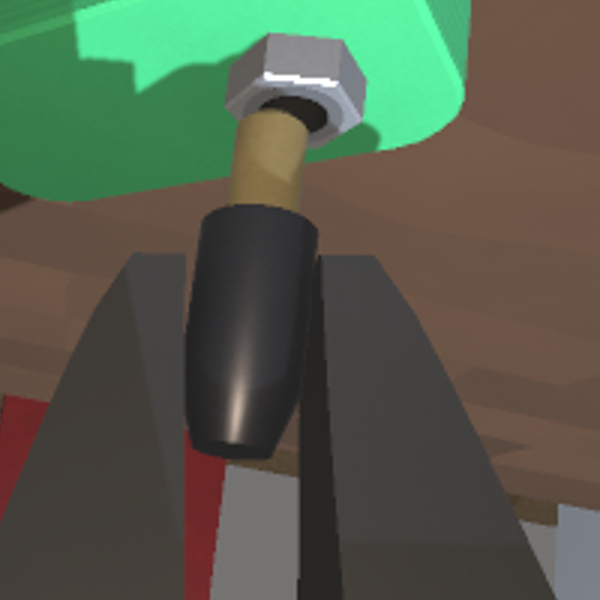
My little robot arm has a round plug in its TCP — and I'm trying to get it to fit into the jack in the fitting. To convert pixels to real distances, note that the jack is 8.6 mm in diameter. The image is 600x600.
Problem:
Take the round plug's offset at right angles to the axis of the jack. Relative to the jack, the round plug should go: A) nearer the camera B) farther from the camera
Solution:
B

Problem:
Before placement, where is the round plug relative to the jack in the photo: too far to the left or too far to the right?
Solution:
It's too far to the left.

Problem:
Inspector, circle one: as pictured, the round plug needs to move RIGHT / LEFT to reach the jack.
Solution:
Right

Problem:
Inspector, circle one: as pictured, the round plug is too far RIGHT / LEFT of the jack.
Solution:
Left
